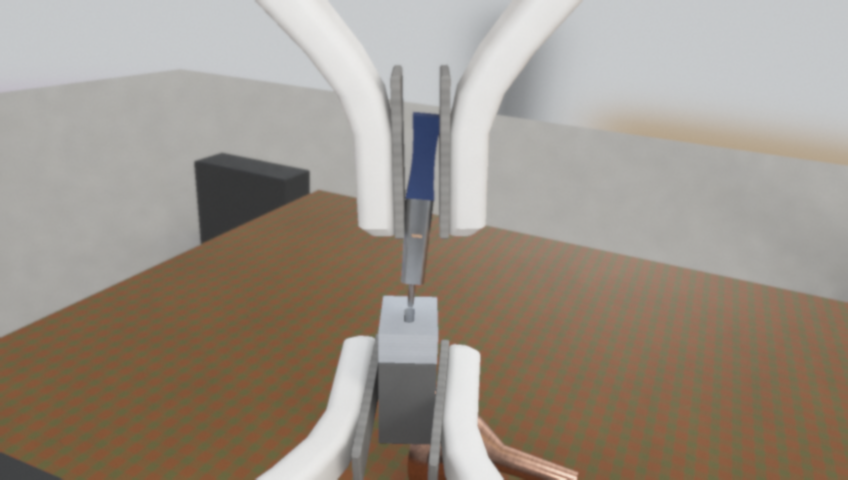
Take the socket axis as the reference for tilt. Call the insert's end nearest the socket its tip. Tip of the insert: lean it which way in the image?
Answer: Right
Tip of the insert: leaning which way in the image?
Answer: Left
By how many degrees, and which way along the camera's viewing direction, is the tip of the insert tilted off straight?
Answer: 6° toward the camera
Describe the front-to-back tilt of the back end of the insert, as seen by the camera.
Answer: Leaning away from the camera
